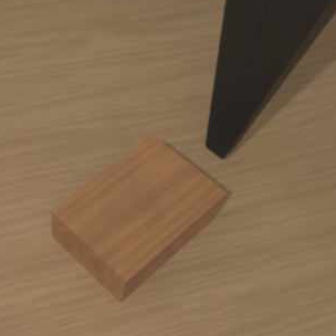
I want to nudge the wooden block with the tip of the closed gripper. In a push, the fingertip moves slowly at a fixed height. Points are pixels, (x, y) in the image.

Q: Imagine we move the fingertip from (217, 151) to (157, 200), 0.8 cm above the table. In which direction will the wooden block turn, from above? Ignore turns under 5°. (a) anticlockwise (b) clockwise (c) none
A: c
